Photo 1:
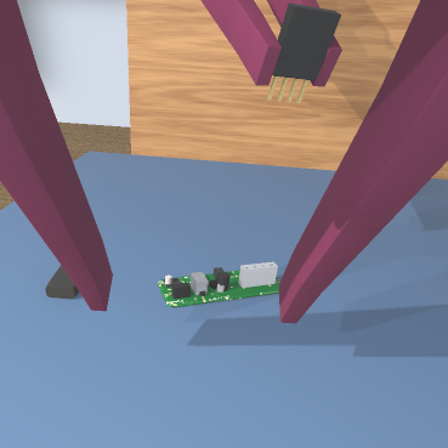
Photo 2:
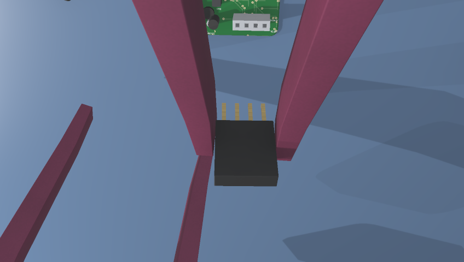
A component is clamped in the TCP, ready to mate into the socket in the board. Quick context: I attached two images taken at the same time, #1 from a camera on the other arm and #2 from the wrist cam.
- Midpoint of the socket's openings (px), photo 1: (259, 265)
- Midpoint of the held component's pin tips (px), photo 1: (283, 101)
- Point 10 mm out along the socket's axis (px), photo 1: (261, 250)
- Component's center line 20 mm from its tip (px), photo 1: (299, 53)
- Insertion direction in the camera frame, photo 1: [-0.04, 0.84, 0.54]
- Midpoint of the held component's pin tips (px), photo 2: (243, 104)
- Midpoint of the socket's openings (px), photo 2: (251, 25)
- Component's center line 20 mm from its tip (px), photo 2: (244, 144)
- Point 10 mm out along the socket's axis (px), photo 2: (250, 32)
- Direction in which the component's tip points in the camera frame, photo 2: [-0.01, -0.76, 0.65]
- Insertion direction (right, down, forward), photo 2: [0.06, -0.56, 0.82]
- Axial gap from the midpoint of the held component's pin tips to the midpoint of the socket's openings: 87.3 mm
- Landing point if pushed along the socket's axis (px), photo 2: (249, 24)
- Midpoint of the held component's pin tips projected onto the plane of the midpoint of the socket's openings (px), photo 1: (257, 265)
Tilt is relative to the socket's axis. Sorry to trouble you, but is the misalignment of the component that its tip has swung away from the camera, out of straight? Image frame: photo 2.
No
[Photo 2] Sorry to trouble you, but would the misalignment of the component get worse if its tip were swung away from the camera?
No
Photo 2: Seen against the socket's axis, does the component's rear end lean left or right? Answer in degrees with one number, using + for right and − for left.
4
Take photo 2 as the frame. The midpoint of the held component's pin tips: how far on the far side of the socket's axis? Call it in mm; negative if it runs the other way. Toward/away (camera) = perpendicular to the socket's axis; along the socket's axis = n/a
-0.4
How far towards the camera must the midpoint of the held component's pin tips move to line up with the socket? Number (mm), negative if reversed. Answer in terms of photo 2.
-0.4
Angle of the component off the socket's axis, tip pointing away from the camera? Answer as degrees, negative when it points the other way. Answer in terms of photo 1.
11
